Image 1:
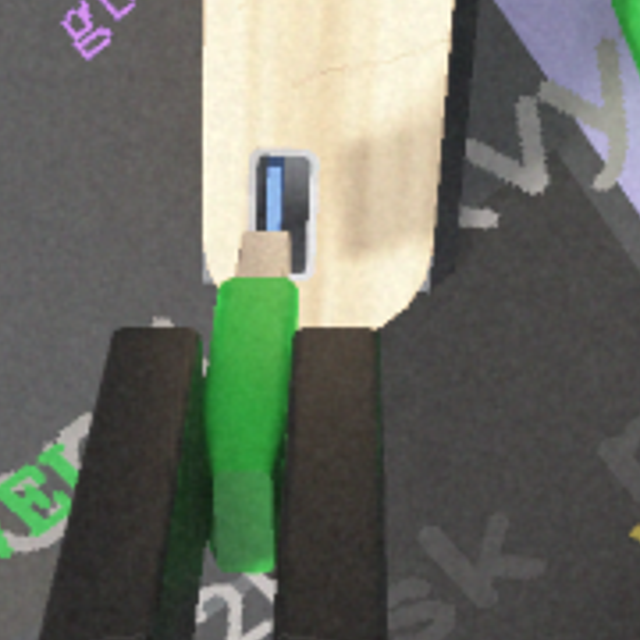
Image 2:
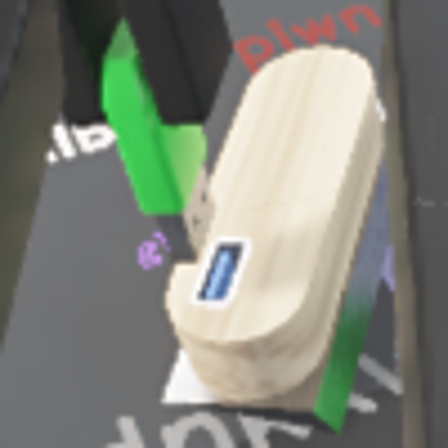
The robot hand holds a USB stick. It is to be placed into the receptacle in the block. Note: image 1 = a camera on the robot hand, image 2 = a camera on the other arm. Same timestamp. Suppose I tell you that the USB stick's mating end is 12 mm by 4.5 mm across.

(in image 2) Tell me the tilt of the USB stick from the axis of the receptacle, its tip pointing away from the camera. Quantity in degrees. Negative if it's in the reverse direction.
0
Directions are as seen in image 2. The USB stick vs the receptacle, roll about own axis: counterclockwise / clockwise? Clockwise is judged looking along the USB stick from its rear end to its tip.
counterclockwise
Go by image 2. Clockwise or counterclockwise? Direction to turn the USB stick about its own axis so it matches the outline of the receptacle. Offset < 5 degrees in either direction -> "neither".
neither
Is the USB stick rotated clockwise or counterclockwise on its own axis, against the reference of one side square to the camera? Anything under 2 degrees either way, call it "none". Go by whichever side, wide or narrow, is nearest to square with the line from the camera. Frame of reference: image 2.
clockwise
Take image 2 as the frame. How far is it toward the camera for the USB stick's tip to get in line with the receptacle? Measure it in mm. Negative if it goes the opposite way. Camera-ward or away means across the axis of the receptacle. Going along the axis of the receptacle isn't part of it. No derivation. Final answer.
-1.7
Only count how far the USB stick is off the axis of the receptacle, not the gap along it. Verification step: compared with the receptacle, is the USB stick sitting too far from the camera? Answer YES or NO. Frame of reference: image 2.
NO
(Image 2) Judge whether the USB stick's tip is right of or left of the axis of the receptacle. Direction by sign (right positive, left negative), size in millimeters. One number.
-2.1
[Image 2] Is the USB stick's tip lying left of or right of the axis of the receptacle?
left
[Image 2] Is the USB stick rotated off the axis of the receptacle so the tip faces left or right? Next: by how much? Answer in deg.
0 degrees
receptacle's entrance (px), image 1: (282, 215)
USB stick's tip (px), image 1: (267, 287)
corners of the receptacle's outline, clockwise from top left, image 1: (257, 154), (310, 157), (306, 274), (254, 271)
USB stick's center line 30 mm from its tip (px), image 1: (250, 459)
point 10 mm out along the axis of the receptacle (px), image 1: (278, 261)
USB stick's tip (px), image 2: (195, 236)
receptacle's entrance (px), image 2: (221, 271)
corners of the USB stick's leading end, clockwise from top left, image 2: (190, 208), (218, 208), (199, 265), (171, 265)
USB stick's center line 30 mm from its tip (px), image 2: (144, 88)
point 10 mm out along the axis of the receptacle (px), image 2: (206, 227)
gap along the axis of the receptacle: 10.6 mm
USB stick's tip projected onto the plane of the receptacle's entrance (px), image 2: (211, 283)
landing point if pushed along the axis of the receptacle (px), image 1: (271, 238)
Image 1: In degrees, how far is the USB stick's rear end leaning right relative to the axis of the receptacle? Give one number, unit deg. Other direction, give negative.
0
